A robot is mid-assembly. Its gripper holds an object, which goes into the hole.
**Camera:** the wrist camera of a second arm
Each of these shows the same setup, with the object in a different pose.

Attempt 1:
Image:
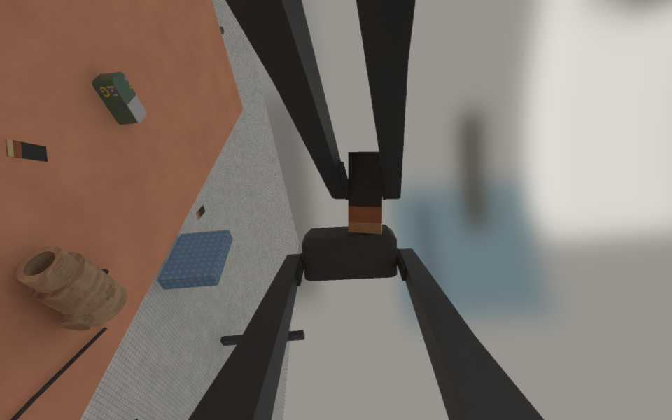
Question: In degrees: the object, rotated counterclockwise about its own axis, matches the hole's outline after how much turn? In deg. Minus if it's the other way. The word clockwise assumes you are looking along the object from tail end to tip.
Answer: 17.3
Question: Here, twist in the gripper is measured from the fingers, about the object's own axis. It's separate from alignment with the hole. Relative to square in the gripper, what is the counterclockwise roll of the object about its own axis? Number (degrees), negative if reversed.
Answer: -2.7
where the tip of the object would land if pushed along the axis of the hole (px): (364, 233)
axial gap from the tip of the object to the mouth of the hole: 0.4 mm

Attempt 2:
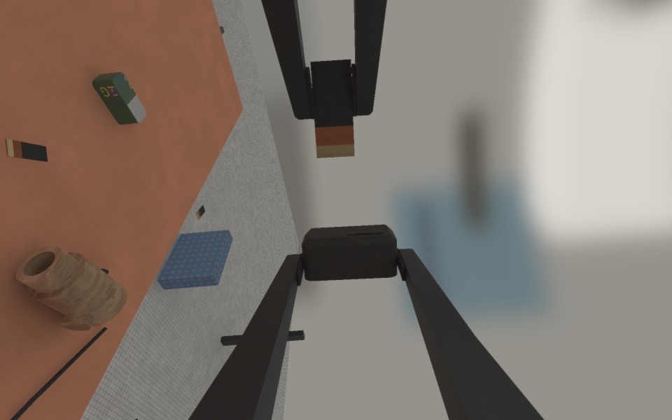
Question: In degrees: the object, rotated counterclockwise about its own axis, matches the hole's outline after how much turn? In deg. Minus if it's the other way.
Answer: 0.0
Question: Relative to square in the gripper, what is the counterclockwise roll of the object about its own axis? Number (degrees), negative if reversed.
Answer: 0.0
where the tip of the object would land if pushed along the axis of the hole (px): (340, 239)
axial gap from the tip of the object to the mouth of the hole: 29.6 mm

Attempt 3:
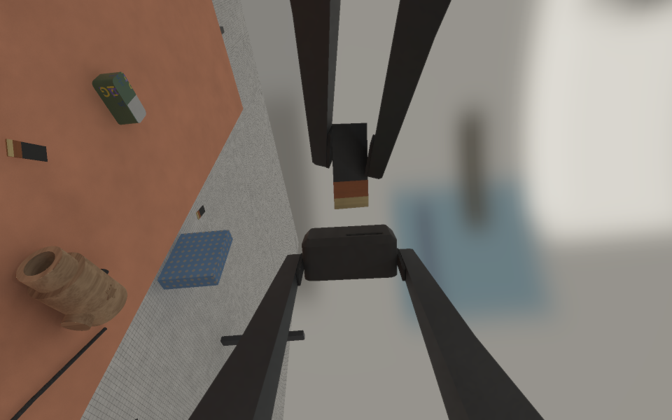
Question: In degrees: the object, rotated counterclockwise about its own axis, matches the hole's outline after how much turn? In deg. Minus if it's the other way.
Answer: -12.3
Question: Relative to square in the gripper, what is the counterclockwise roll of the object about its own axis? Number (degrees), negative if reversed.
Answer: 21.3
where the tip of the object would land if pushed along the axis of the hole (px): (352, 234)
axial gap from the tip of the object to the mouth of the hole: 10.3 mm

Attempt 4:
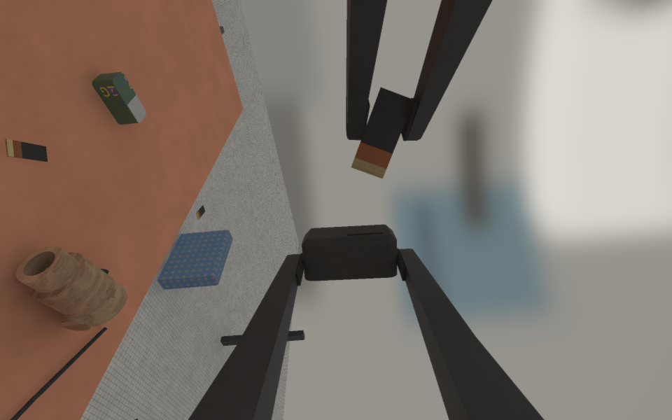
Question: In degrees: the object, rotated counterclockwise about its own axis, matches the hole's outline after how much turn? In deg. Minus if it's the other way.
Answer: 1.2
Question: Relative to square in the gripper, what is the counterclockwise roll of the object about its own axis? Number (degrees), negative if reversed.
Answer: -9.0
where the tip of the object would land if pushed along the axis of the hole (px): (368, 227)
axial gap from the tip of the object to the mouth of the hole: 21.9 mm

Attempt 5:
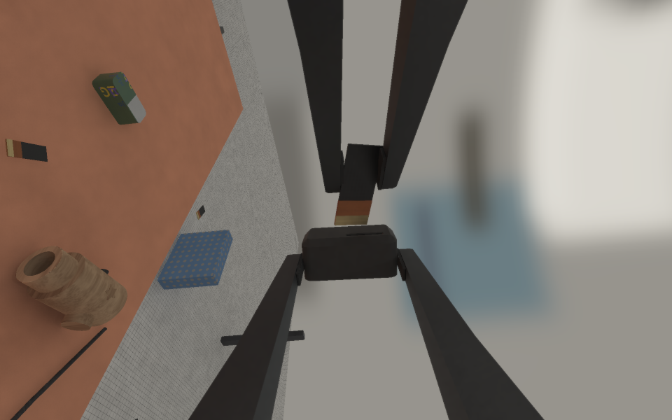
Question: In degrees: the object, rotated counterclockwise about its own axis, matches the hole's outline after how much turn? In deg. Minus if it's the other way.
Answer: -19.6
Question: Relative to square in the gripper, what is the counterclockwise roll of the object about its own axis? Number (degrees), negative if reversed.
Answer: 12.7
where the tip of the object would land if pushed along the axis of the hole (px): (351, 235)
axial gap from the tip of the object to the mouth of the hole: 4.5 mm

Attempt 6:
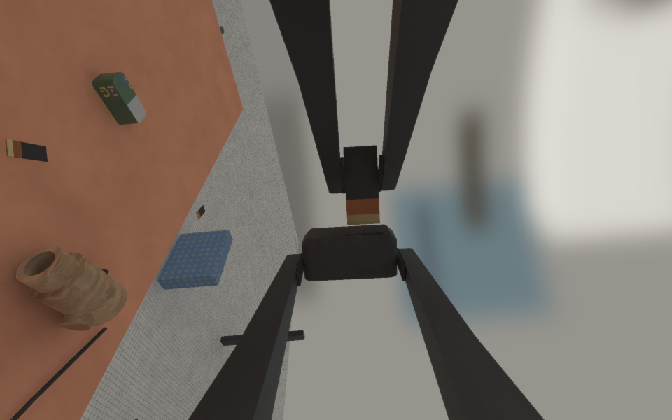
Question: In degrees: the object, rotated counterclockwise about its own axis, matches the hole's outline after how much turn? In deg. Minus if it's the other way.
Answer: 0.0
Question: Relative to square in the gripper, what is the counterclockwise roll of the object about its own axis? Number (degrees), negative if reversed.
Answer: 0.0
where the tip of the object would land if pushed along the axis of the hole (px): (363, 229)
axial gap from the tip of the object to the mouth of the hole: 2.1 mm
